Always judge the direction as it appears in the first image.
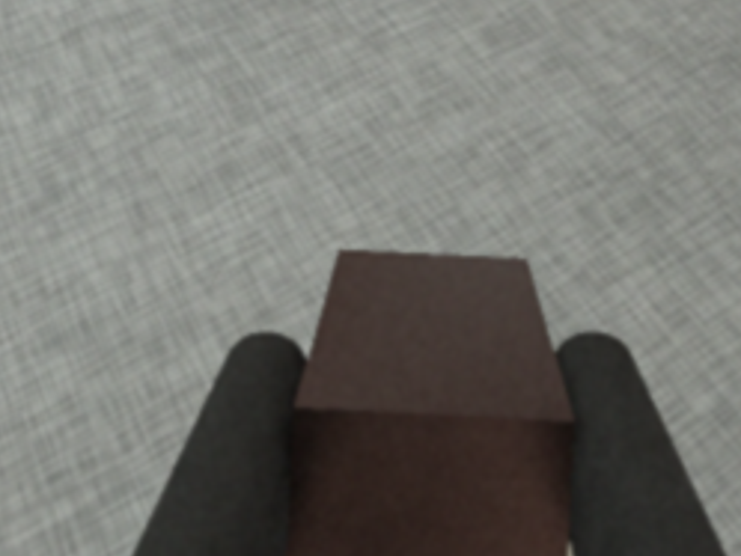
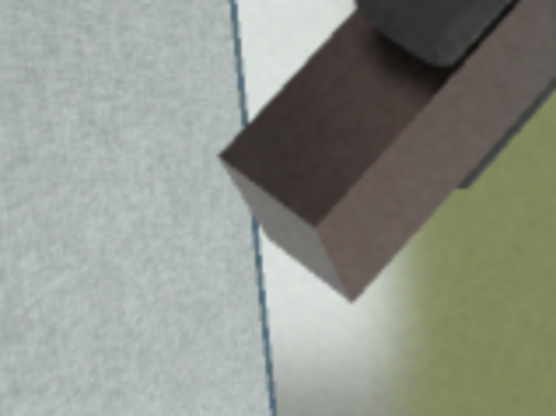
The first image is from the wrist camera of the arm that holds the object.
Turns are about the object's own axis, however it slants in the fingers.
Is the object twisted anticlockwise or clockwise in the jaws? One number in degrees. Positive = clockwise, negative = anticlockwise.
2.9
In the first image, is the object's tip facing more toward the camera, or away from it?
Away
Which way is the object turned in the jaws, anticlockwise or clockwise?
Clockwise
